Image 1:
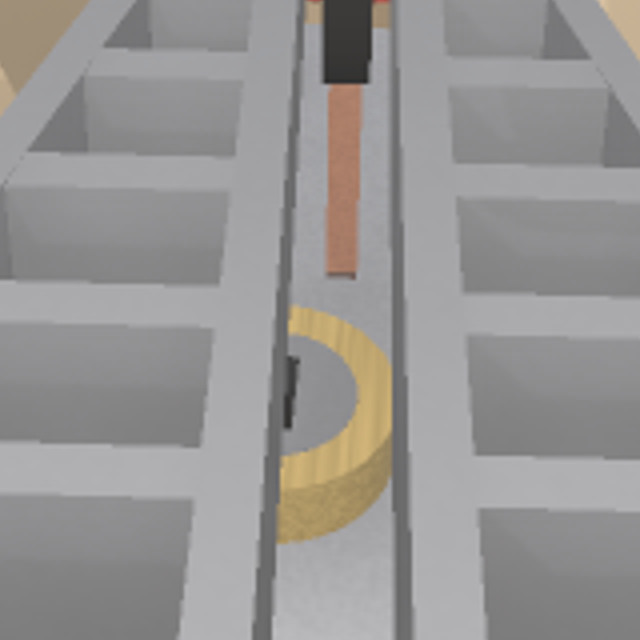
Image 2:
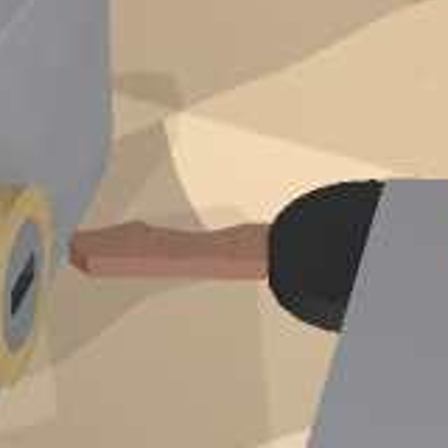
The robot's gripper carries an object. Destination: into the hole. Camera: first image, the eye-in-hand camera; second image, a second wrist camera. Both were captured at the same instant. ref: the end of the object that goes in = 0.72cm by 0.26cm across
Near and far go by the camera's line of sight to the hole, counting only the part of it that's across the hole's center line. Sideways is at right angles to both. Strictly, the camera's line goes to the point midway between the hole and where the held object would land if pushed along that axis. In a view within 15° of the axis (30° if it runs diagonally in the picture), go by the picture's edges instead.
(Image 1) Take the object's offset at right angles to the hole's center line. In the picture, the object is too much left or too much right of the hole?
Too much right
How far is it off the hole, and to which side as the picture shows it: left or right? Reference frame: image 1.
5 mm to the right
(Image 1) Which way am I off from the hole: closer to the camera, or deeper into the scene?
Deeper into the scene.
